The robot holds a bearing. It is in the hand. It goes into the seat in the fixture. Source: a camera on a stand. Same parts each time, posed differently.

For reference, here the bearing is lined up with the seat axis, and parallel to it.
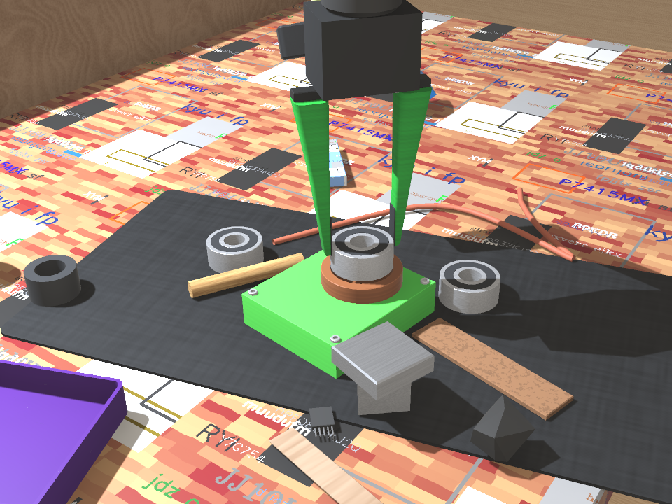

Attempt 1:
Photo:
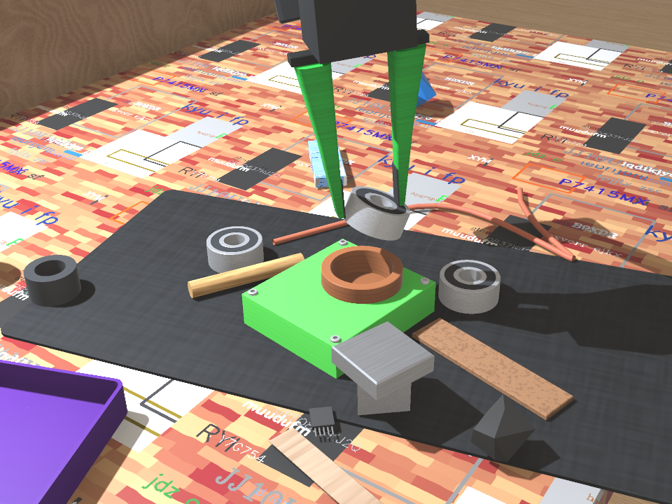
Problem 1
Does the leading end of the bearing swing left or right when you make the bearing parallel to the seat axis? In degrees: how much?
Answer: 20° right
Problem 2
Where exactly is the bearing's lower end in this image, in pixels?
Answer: [371, 224]
